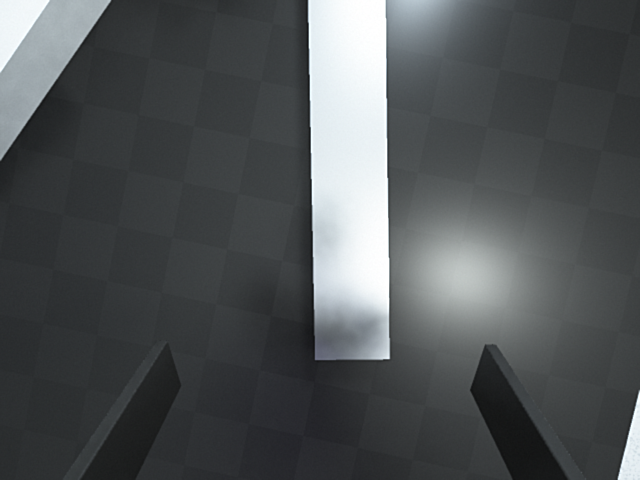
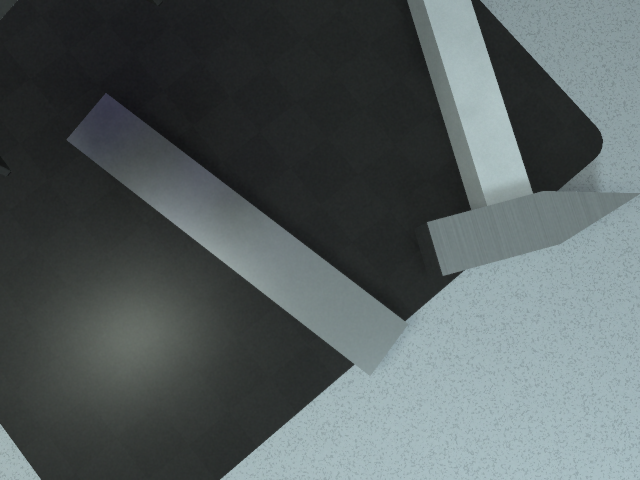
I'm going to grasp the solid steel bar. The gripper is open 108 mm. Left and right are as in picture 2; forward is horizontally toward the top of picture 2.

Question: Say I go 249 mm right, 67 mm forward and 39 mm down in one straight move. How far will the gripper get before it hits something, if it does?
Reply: About 244 mm
